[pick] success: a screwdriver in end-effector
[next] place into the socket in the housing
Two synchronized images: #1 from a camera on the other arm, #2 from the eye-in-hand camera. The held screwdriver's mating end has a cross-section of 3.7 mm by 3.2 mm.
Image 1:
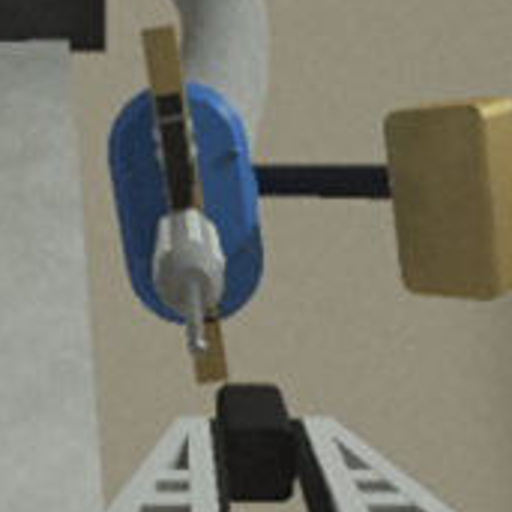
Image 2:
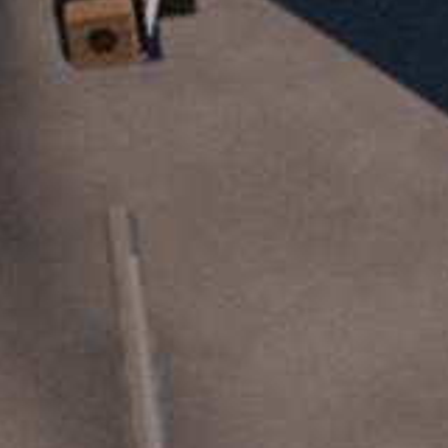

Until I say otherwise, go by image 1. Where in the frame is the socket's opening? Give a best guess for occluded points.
(245, 404)
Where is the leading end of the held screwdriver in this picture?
(196, 349)
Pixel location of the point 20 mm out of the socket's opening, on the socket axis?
(237, 366)
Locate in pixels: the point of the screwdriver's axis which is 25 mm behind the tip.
(192, 312)
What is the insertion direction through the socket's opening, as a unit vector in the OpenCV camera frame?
[0.00, 0.20, -0.98]
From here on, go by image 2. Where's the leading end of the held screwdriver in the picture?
(119, 217)
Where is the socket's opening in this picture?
(102, 42)
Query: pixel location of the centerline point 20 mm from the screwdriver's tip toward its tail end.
(133, 327)
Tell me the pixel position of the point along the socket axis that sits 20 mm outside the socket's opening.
(105, 116)
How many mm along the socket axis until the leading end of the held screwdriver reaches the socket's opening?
30 mm
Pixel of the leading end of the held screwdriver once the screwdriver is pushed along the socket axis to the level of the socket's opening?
(113, 94)
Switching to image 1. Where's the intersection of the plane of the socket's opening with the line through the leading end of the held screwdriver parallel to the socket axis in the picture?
(201, 403)
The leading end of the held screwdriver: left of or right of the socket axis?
left
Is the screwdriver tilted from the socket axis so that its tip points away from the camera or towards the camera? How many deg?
2° away
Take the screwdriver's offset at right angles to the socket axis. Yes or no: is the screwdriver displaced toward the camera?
Yes
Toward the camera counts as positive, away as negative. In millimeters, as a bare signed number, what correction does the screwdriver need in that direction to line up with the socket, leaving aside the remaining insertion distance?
-1
